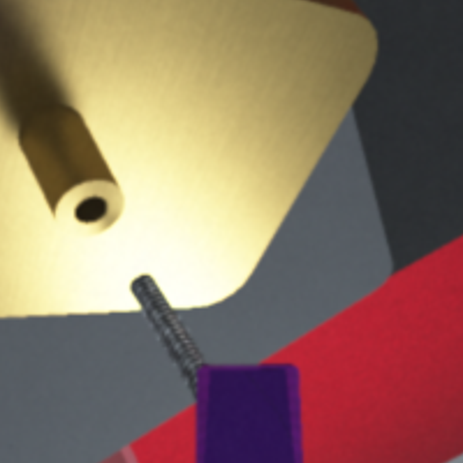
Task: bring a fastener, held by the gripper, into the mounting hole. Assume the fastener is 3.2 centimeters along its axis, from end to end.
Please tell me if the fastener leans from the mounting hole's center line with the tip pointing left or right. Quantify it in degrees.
3 degrees left
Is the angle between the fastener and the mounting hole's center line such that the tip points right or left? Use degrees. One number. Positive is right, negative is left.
-3
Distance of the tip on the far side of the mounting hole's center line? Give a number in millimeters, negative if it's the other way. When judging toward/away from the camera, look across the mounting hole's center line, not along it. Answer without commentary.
15
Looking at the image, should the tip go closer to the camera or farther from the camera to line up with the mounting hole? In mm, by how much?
15 mm closer
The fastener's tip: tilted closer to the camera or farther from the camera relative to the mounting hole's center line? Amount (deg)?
9 degrees farther
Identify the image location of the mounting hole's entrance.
(91, 210)
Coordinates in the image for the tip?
(141, 283)
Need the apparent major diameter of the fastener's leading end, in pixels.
28
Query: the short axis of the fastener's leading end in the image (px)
20
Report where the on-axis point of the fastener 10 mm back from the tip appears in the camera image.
(171, 331)
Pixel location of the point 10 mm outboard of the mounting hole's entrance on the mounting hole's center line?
(122, 272)
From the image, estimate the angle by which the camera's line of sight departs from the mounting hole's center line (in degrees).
48
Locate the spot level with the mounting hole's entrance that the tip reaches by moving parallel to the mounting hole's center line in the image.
(136, 273)
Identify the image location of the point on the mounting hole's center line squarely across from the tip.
(96, 221)
